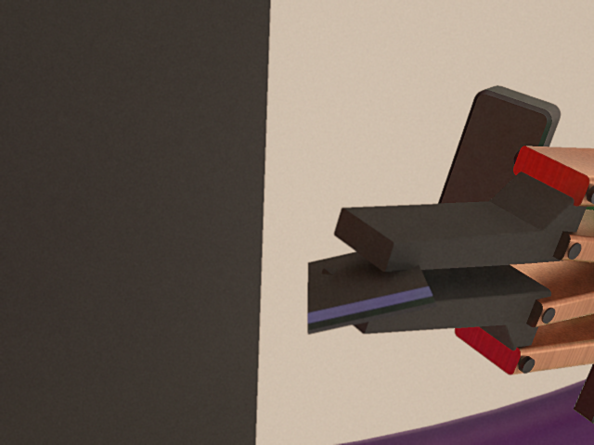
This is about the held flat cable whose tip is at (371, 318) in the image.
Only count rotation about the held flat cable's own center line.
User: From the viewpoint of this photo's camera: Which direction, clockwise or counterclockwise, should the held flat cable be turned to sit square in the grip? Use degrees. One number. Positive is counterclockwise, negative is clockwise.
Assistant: -29

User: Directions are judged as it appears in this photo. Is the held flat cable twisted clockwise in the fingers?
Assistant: no

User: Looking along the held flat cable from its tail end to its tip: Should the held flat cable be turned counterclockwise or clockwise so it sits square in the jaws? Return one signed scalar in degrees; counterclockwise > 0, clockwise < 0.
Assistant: +29

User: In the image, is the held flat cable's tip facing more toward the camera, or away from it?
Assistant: toward
